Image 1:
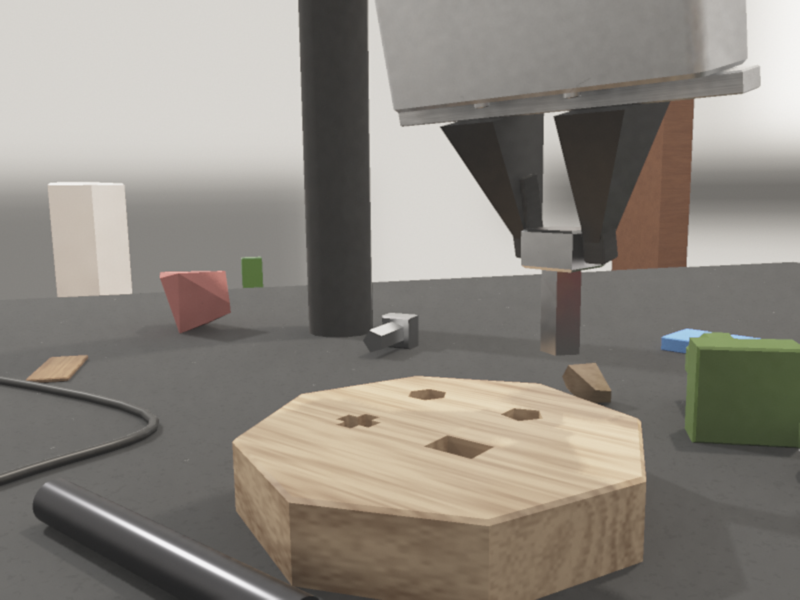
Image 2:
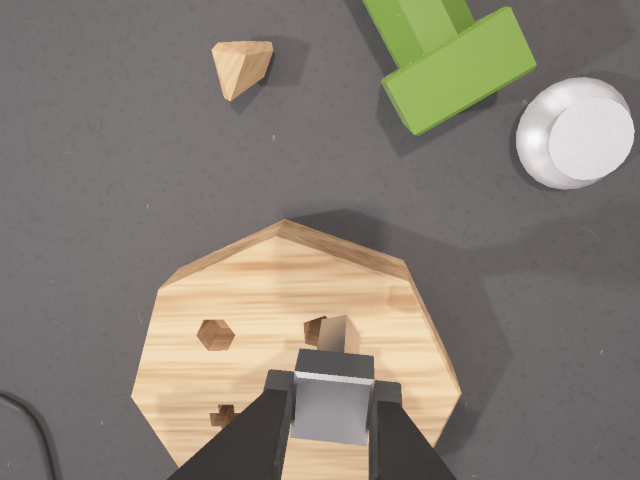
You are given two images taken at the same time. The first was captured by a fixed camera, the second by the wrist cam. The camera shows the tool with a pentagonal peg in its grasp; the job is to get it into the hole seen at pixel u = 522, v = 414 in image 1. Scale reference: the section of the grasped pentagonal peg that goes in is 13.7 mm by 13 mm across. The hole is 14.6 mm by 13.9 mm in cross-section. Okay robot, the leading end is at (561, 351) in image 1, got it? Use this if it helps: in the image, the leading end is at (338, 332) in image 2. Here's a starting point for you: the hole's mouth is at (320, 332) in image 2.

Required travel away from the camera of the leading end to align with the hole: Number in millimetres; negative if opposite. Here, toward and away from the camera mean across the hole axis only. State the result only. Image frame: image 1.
-6.1
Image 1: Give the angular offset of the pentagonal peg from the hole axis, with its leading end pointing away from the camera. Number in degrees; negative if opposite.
0
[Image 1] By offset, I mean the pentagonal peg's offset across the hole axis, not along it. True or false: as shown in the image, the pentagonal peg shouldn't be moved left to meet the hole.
False
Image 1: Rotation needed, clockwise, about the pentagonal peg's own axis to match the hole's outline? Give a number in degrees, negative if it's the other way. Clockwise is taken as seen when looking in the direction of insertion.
-8
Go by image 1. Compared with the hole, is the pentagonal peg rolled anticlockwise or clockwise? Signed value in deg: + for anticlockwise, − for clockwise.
-8
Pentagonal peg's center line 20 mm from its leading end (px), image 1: (562, 293)
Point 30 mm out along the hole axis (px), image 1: (523, 329)
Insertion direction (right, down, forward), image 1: [0.01, 0.99, 0.16]
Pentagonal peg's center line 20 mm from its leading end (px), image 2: (335, 364)
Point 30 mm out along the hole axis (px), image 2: (313, 377)
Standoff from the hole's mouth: 21.3 mm
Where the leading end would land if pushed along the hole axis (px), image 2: (340, 305)
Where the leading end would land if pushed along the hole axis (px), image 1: (560, 410)
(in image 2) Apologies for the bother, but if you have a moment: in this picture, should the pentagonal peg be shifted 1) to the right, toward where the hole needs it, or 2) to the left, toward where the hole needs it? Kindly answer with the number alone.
2
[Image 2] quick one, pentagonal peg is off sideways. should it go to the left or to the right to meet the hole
to the left
